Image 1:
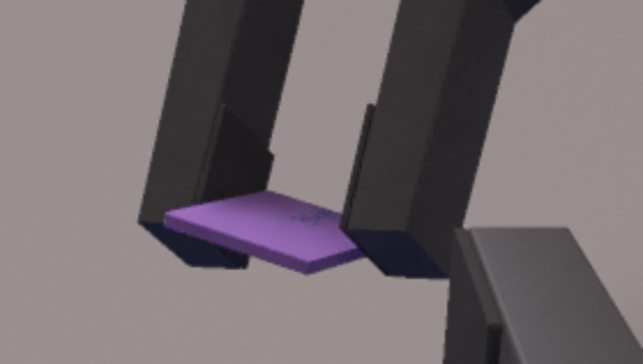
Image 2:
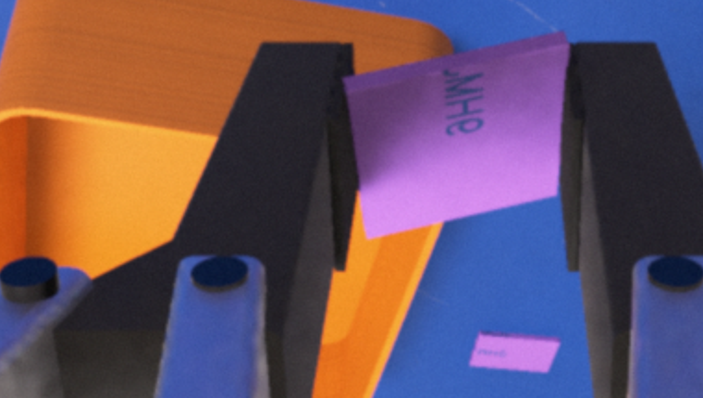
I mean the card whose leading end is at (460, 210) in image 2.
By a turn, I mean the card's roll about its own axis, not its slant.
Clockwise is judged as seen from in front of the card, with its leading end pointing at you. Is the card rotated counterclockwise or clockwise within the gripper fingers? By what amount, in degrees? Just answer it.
14.7° clockwise
